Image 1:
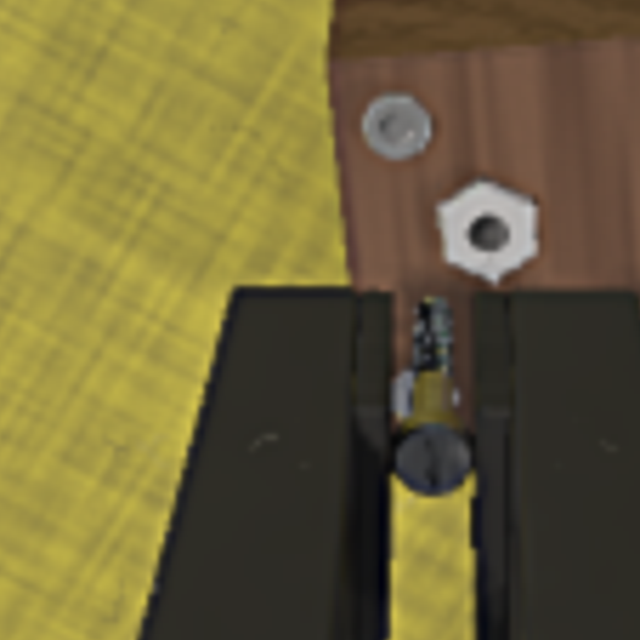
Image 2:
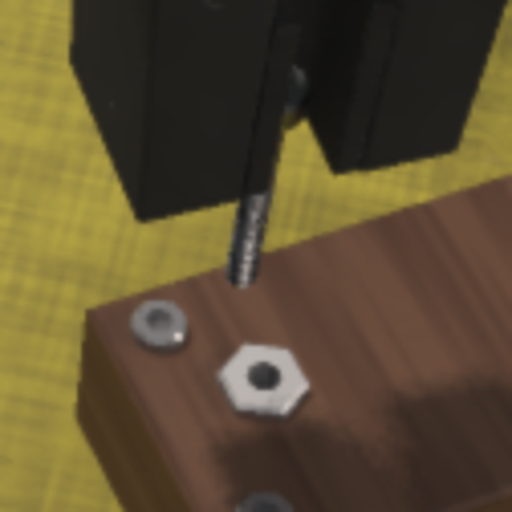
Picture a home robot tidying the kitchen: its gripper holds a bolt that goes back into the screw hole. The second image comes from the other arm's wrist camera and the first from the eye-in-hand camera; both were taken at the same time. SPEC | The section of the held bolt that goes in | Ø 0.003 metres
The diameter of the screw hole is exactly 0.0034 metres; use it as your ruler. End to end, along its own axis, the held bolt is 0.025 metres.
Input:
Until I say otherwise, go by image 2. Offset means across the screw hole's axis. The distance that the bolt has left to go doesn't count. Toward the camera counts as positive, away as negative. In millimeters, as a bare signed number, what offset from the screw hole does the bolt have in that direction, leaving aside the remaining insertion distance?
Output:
2
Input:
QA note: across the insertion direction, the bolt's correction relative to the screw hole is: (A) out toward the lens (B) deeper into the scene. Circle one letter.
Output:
B
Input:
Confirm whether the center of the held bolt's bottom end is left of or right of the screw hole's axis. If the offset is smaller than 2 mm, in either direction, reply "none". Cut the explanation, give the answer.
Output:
Left
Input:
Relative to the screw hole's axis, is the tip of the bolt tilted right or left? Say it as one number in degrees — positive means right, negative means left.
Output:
0.0
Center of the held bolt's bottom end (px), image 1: [434, 313]
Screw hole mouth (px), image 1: [488, 233]
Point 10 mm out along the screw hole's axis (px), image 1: [490, 282]
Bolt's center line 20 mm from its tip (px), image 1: [433, 431]
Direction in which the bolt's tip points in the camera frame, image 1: [-0.01, -0.34, 0.94]
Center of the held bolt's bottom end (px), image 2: [240, 275]
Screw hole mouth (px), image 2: [264, 376]
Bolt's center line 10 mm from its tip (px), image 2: [254, 203]
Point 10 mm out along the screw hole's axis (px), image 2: [277, 312]
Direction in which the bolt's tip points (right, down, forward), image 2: [-0.03, 0.44, 0.90]
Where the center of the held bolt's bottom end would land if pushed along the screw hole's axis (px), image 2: [220, 384]
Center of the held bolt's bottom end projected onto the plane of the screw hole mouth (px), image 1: [434, 229]
